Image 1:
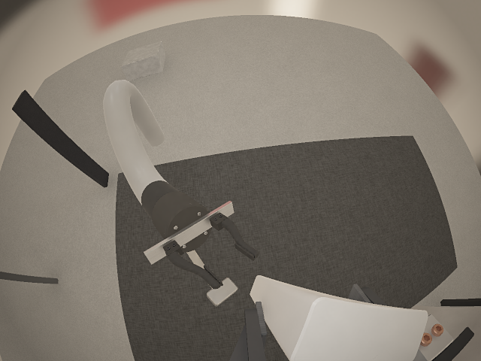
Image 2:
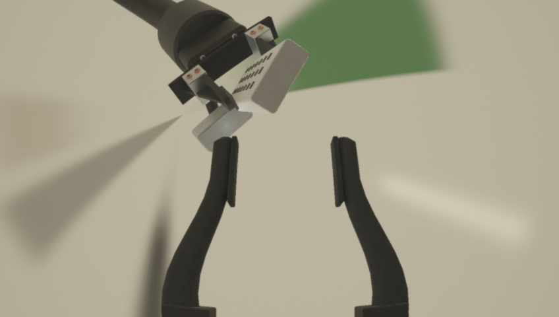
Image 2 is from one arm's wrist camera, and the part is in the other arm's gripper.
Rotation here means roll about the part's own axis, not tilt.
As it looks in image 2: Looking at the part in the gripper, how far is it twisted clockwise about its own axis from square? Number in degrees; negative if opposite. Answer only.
-23
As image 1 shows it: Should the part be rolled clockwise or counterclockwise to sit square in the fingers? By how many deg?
counterclockwise, 23 deg
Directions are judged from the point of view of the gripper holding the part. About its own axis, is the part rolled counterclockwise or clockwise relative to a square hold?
clockwise
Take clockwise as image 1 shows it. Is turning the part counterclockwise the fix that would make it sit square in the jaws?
yes
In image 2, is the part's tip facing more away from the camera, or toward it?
toward
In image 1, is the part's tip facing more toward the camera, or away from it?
away
